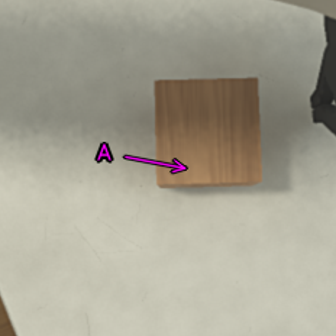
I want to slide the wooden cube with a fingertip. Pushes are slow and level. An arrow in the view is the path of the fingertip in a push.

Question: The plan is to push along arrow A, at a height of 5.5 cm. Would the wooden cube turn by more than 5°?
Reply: Yes
